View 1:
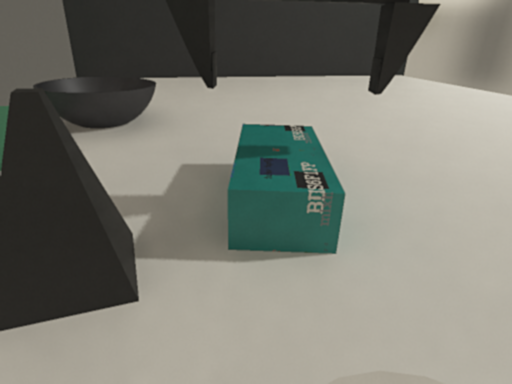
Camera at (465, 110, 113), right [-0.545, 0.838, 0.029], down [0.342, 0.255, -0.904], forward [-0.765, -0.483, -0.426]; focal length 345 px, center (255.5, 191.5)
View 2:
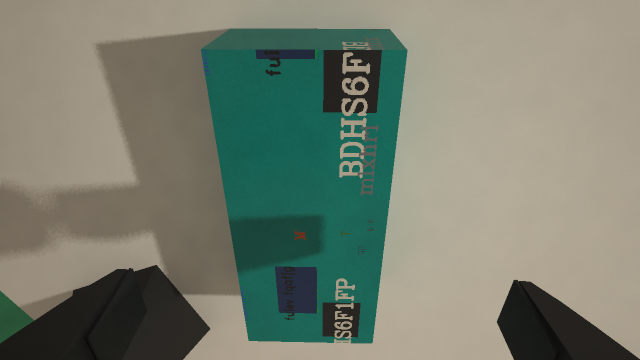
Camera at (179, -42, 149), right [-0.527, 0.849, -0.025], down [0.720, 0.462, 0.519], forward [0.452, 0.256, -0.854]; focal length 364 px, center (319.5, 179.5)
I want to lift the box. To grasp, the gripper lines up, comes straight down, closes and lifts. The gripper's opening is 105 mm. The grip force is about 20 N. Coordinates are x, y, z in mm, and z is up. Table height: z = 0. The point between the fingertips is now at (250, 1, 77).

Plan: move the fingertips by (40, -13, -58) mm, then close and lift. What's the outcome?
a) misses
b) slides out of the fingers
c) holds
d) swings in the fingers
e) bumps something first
e

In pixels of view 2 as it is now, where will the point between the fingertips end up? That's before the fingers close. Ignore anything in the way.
(255, 236)

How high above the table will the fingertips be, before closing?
19 mm
